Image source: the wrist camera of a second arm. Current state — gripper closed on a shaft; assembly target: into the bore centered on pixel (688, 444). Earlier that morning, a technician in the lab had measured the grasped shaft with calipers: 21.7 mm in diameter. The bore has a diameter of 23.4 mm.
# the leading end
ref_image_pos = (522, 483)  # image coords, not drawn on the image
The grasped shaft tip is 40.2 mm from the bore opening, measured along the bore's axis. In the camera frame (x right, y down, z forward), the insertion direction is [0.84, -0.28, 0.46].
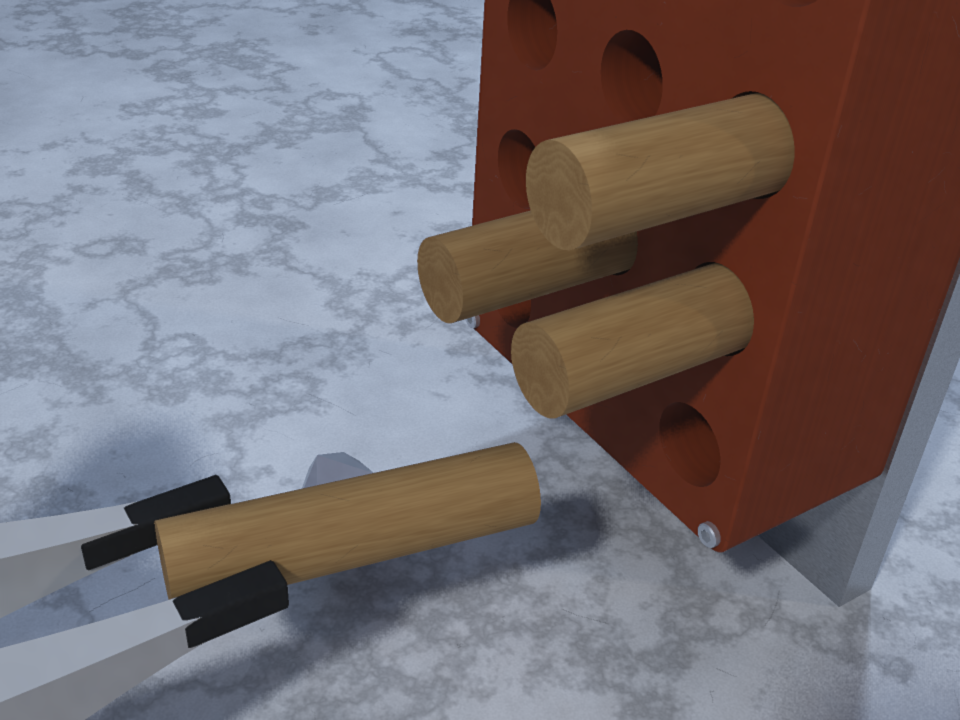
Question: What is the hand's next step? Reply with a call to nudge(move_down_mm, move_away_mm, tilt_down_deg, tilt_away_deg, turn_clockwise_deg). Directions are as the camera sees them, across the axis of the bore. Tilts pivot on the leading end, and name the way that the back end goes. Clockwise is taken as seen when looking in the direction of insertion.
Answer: nudge(7.0, -18.2, 8, -6, 0)
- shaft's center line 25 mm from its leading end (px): (432, 504)
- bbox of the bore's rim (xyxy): [659, 402, 720, 486]
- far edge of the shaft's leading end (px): (509, 489)
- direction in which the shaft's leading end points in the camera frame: [0.92, -0.17, 0.35]
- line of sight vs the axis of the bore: 54°
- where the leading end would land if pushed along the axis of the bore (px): (642, 435)
